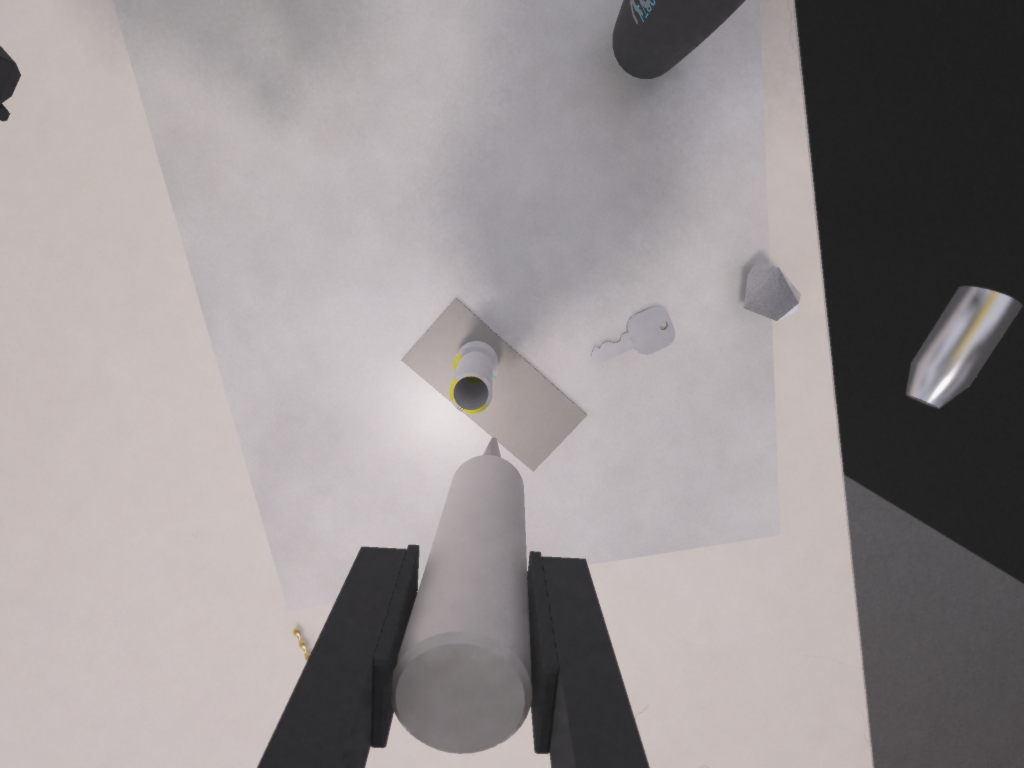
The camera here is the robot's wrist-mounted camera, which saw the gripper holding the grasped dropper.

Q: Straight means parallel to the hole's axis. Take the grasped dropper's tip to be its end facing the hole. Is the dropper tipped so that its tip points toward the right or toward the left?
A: Its tip points toward the right.

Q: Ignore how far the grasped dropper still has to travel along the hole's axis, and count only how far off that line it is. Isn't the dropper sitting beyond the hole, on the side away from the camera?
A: Yes

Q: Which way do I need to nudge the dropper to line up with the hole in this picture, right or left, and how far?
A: Left, 9 mm

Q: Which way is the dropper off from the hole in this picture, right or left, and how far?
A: Right, 9 mm
